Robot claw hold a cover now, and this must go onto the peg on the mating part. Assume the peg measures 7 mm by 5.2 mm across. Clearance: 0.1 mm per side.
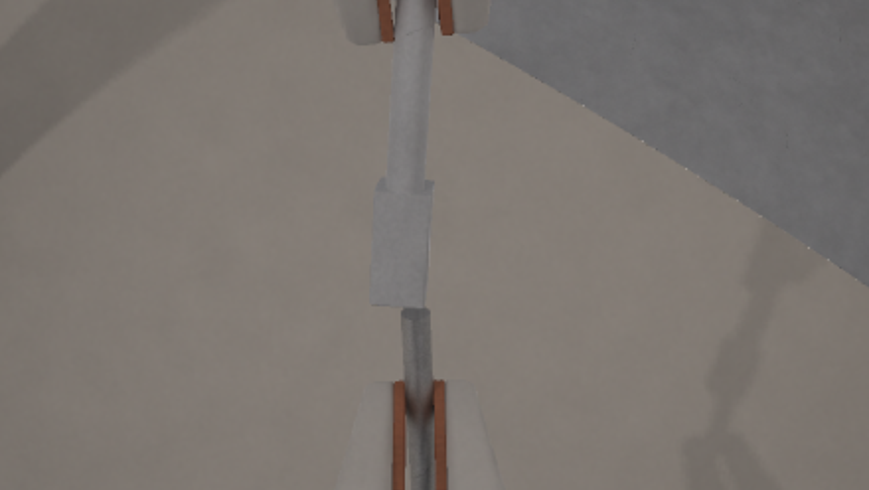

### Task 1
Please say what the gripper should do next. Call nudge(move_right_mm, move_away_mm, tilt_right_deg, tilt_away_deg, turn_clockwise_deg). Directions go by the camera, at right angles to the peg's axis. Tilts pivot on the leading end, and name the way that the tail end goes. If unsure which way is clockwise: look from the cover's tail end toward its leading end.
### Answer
nudge(2.7, 0.5, -6, 1, -4)
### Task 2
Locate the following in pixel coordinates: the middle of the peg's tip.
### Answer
(415, 312)
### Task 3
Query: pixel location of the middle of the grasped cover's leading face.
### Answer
(399, 296)
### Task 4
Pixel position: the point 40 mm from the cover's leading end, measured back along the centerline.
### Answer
(412, 63)
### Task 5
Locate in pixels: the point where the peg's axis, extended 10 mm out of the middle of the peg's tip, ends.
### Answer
(412, 258)
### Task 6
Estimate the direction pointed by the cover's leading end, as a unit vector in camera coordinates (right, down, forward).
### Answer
[-0.06, 0.96, 0.28]
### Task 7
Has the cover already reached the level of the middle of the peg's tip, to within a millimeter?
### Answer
no
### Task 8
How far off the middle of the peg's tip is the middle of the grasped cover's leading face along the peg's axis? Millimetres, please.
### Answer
3.4 mm
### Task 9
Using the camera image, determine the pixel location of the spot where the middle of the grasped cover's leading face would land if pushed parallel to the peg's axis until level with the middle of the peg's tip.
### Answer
(400, 314)
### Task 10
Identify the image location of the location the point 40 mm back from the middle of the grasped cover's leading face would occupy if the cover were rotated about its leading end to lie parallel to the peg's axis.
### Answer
(387, 63)
